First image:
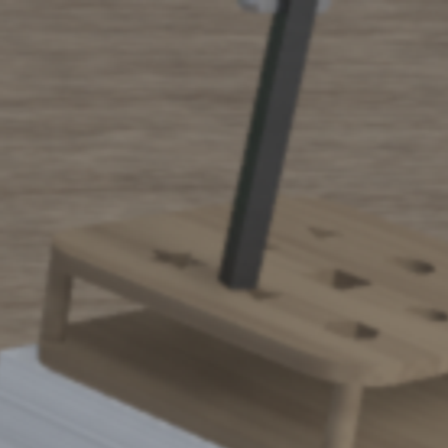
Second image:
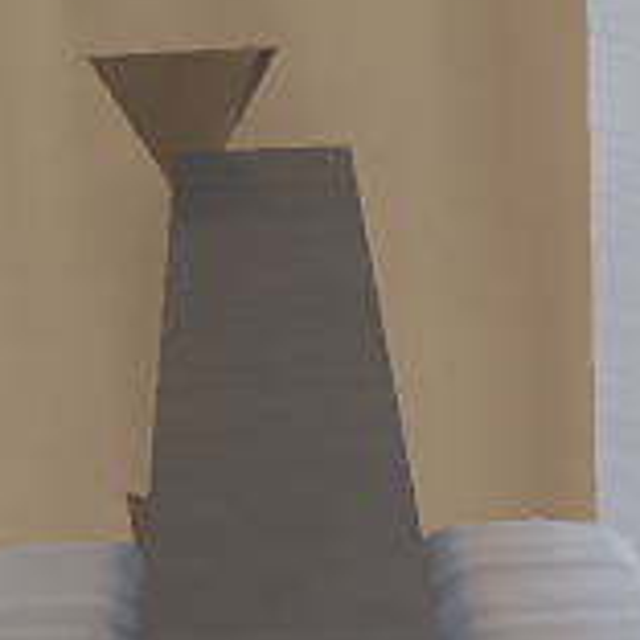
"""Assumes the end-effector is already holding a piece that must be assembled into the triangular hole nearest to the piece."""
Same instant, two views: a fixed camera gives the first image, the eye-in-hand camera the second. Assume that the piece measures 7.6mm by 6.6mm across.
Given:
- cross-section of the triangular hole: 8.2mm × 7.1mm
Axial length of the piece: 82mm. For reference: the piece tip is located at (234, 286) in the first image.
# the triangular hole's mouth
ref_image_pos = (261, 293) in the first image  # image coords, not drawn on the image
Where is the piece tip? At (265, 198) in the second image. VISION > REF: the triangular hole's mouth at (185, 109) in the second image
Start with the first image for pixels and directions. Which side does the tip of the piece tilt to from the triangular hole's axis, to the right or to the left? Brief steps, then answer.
Tip at (234, 286)
30 mm back along its center line: (269, 120)
If it were straight, that would be at (261, 122)
The difference has a component of 7.8 px to the right
At about 5.65 px/mm, that's 7.8 / 5.65 = 1.4 mm
Its rear end leans asin(1.4 / 30) = 3° that way, so its tip points to the left
Answer: Left
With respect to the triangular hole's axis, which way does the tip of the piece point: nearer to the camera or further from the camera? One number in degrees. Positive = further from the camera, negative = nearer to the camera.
-6
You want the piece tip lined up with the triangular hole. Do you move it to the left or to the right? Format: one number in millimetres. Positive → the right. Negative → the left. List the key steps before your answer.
Tip at (234, 286), triangular hole at (261, 293)
Gap along the axis ≈ 0.5 mm
Pushed straight in, it lands at (234, 289)
Its miss has a component of 28.1 px to the left
Scale that way ≈ 5.52 px/mm
Offset = 28.1 / 5.52 = 5.1 mm
Answer: +5.1
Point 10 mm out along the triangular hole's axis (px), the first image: (270, 239)
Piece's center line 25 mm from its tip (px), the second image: (272, 339)
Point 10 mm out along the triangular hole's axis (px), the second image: (209, 144)
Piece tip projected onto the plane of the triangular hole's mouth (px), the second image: (263, 196)
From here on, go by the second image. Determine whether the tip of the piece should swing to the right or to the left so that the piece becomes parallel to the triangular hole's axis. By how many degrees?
Left, 6°
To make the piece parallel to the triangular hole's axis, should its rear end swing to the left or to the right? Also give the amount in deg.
Right, 6°
